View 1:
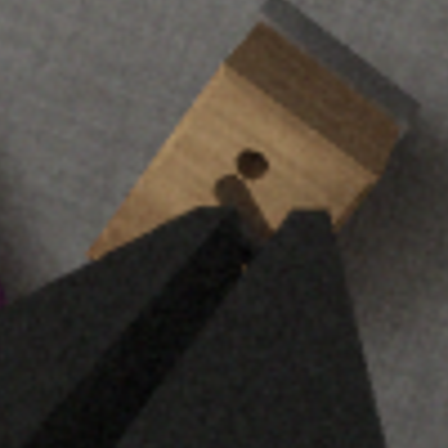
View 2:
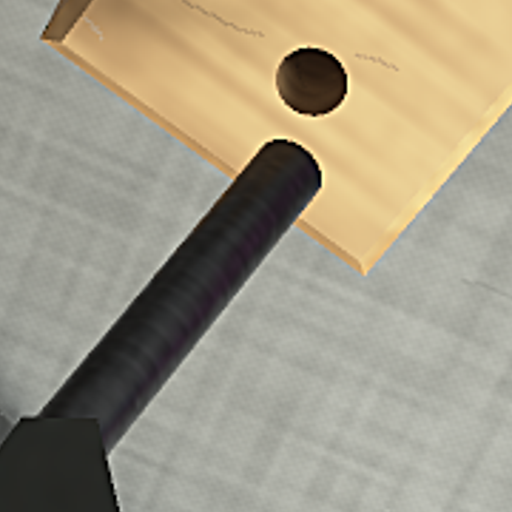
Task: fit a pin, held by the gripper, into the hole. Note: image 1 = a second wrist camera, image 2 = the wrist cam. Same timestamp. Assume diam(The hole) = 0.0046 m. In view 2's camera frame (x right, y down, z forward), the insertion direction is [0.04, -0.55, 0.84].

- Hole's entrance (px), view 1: (251, 164)
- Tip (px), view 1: (230, 190)
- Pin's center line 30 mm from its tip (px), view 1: (255, 239)
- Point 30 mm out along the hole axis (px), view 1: (194, 252)
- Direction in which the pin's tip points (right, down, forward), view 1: [-0.30, -0.27, 0.92]
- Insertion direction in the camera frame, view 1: [0.04, -0.45, 0.89]
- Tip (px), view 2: (289, 170)
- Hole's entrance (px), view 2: (311, 82)
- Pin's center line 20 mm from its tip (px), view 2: (135, 358)
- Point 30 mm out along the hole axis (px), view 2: (254, 283)
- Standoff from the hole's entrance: 12.2 mm
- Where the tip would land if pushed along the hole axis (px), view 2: (310, 94)
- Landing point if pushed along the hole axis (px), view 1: (251, 158)
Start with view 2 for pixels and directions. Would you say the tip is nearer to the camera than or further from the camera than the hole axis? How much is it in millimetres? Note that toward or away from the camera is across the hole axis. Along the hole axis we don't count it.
Further, 0.9 mm
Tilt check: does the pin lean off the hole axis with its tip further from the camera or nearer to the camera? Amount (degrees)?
Nearer, 16°
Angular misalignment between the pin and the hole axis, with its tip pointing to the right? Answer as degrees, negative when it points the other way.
16
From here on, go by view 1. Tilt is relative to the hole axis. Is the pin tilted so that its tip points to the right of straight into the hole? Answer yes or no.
no
